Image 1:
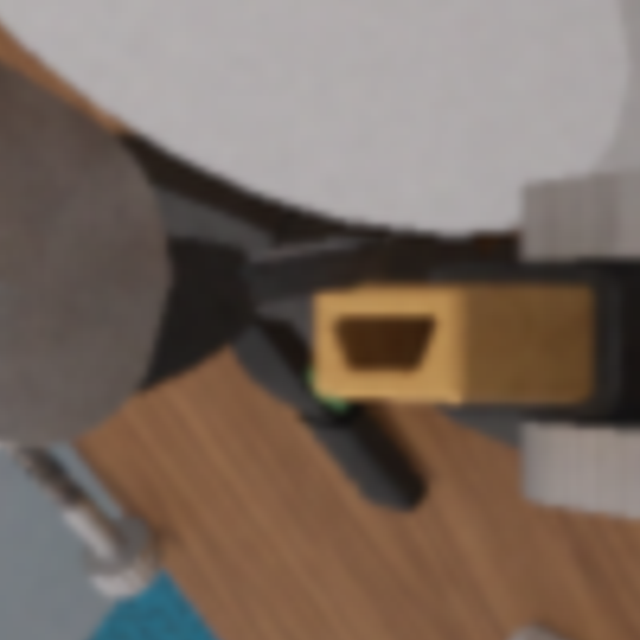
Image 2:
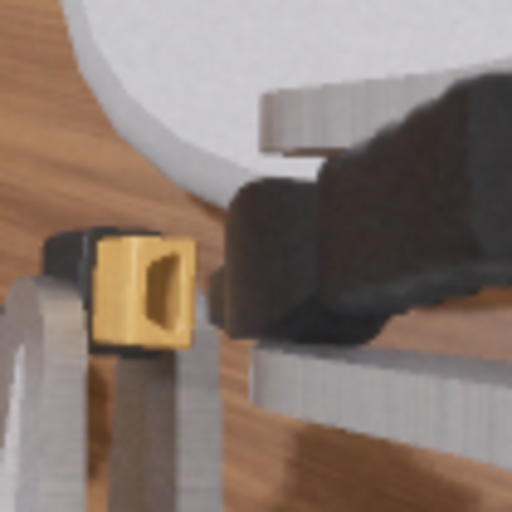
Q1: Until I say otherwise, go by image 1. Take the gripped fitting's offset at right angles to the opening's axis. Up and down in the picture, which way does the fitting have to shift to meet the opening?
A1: Down

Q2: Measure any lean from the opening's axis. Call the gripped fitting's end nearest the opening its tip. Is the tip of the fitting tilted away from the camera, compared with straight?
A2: No

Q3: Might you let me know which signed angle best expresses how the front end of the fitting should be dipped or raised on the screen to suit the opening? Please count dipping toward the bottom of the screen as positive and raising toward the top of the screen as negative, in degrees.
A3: +9°

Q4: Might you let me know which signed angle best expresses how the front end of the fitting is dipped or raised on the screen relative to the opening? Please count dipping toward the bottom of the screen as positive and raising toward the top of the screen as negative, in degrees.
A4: -9°
